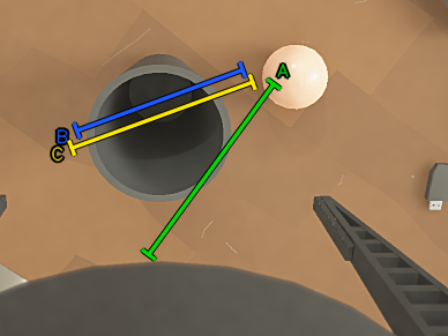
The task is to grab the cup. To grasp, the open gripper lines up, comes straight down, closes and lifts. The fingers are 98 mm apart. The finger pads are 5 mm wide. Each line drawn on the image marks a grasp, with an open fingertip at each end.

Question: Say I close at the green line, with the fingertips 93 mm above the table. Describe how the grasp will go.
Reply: The fingers miss it, and close on air.
